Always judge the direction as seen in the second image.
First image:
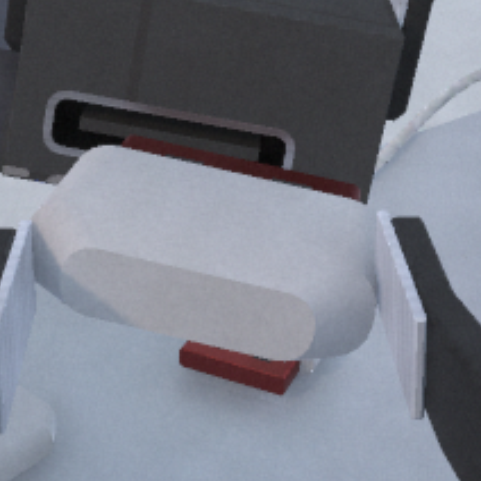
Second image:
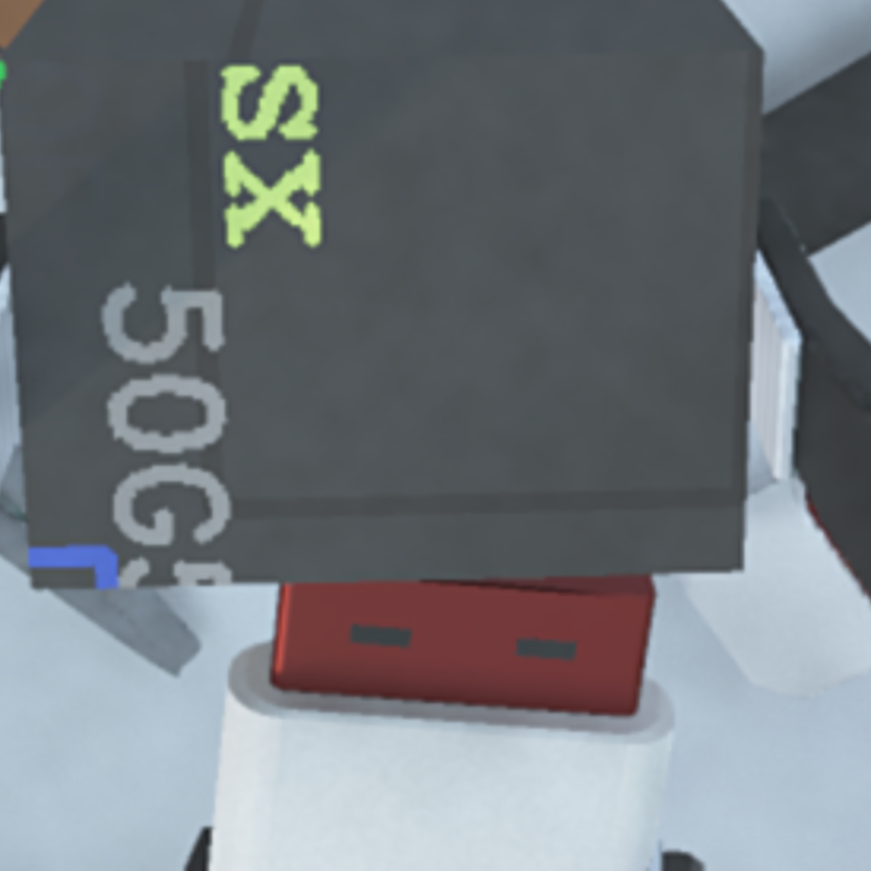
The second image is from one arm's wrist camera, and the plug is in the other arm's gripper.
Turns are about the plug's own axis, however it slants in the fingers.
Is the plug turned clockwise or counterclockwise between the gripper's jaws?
counterclockwise
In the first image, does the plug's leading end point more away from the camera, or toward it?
away
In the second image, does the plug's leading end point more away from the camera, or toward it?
toward
